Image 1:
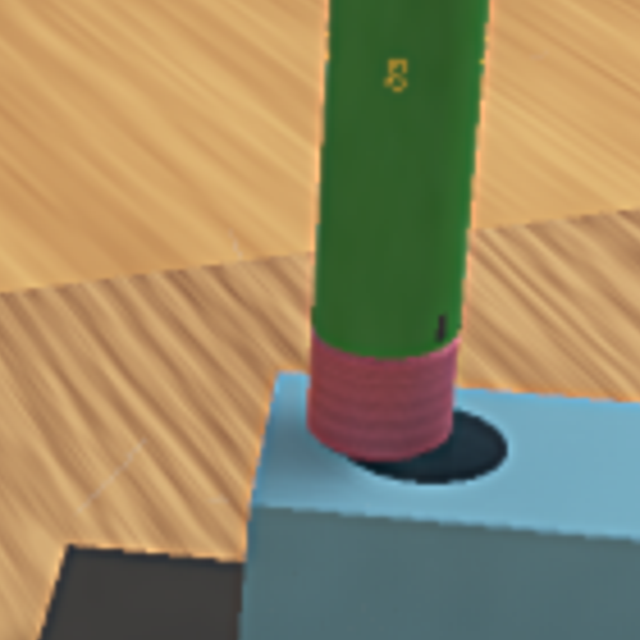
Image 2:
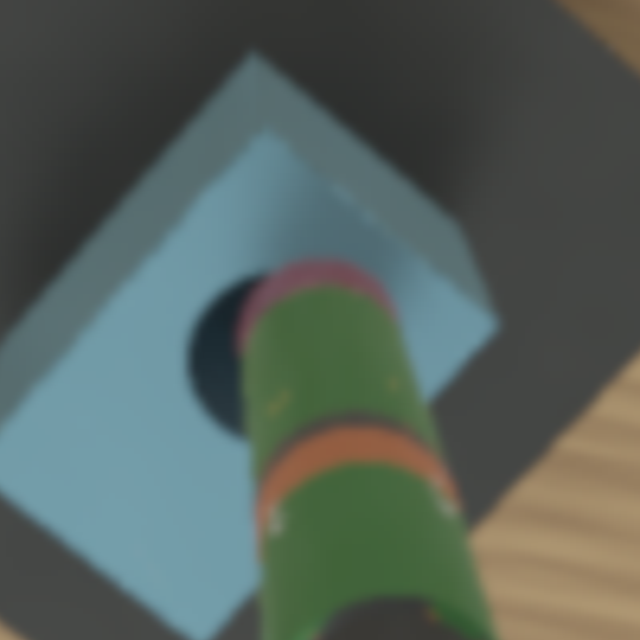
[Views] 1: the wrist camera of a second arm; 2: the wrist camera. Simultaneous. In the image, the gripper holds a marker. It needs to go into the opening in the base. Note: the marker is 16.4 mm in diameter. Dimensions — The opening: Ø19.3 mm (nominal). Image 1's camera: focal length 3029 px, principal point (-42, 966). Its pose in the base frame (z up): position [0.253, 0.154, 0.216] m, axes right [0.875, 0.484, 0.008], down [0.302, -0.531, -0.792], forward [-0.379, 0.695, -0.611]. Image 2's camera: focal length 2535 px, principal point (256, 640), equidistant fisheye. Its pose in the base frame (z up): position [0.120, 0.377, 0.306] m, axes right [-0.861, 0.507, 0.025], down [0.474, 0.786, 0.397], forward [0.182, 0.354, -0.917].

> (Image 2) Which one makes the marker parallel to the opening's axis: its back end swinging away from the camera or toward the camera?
Away

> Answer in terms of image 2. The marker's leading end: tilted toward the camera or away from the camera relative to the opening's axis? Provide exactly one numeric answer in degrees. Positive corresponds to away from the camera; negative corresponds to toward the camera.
+2

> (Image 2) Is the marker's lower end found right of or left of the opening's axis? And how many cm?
0.46 cm right

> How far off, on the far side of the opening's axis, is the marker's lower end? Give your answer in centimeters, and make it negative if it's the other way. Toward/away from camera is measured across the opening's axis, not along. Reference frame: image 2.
-0.24

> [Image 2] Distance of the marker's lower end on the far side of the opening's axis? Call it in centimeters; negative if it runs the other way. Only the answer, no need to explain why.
-0.24
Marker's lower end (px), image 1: (378, 430)
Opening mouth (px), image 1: (422, 442)
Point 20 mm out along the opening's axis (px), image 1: (440, 277)
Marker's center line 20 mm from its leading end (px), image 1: (389, 266)
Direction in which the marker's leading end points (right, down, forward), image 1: [0.02, 0.78, 0.62]
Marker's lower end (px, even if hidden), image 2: (319, 332)
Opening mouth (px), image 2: (278, 360)
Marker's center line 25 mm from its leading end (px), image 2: (333, 399)
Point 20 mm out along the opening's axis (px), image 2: (285, 421)
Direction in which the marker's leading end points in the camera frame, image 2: [-0.03, -0.37, 0.93]
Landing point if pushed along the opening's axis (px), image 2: (319, 331)
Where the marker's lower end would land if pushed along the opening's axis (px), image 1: (377, 433)
